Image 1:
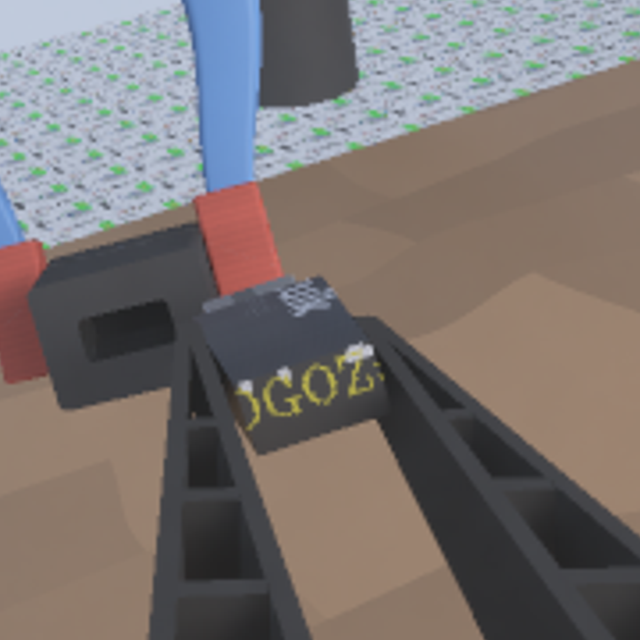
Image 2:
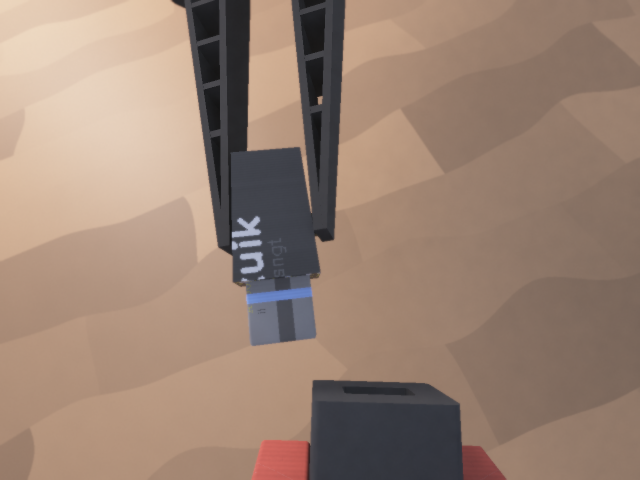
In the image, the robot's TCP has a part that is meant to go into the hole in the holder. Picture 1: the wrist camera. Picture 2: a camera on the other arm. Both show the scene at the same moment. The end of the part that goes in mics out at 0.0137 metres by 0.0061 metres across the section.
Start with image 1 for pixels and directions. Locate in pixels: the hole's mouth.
(127, 331)
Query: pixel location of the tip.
(252, 307)
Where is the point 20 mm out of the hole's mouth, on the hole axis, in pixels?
(114, 370)
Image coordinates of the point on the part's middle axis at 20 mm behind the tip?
(277, 344)
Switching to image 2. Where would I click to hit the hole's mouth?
(377, 390)
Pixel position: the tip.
(284, 341)
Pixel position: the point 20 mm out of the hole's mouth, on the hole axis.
(377, 294)
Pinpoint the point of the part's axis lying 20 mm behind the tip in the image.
(275, 249)
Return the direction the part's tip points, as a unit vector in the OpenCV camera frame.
[0.12, 0.97, -0.22]
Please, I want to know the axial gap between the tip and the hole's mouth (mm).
9.5
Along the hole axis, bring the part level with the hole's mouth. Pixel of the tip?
(281, 389)
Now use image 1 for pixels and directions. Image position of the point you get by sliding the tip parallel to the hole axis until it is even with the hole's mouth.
(252, 291)
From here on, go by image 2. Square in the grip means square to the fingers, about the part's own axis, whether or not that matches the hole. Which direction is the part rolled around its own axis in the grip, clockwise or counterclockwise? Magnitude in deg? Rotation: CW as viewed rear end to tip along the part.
16 degrees counterclockwise
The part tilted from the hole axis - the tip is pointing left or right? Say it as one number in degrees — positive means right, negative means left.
9
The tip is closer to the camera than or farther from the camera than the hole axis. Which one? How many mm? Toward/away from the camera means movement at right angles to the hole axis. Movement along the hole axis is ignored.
2.2 mm closer
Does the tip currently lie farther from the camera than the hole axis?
No
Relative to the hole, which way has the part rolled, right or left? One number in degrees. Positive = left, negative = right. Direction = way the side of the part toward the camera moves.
-2
